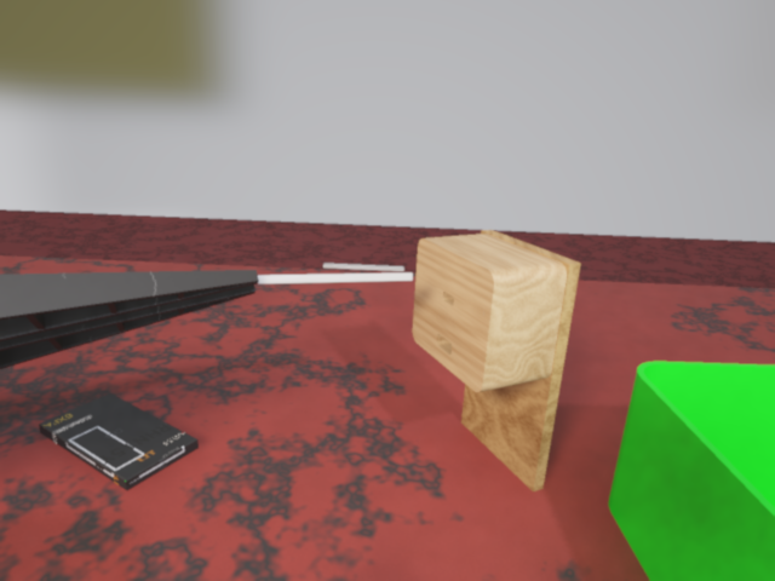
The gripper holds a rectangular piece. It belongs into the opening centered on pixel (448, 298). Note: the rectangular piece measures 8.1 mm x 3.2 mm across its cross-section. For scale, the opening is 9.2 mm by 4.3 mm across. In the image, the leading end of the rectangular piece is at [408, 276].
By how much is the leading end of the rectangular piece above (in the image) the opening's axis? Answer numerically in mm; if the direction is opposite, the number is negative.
11.3
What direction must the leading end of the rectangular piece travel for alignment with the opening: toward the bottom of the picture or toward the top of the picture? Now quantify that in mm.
11.3 mm down
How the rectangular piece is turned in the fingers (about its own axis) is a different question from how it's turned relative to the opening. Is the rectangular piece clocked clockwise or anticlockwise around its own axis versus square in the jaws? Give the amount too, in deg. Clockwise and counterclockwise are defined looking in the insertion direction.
Hard to tell from this view: somewhere between 25° clockwise and 5° anticlockwise. A closer look or another angle would help.
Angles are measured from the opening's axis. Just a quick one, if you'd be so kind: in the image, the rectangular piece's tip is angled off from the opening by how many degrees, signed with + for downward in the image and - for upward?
+5°
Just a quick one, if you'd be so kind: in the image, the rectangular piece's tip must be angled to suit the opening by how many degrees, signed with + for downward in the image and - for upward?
-5°
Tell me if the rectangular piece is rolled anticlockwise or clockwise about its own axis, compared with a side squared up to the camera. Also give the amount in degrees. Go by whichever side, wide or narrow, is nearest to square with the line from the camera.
Can't tell exactly from this view: somewhere between 8° clockwise and 22° anticlockwise. I'd look again from closer, or from another side.
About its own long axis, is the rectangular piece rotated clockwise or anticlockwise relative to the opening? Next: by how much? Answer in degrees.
Unclear from this view: probably between 9° clockwise and 21° anticlockwise. A closer look or another angle would help.
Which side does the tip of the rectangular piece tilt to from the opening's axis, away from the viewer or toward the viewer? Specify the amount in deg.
4° toward
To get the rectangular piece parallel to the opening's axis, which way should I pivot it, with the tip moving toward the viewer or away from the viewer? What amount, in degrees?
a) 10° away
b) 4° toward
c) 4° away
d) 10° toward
c
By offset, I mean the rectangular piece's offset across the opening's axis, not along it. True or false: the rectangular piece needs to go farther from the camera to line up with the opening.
True
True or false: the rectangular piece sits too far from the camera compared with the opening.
False
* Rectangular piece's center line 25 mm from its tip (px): [351, 277]
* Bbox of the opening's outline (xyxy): [442, 290, 454, 306]
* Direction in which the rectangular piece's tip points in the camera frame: [0.94, -0.02, 0.33]
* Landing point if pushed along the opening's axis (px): [452, 272]
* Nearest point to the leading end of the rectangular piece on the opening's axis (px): [405, 304]
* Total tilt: 6°
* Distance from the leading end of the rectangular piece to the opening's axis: 12.9 mm
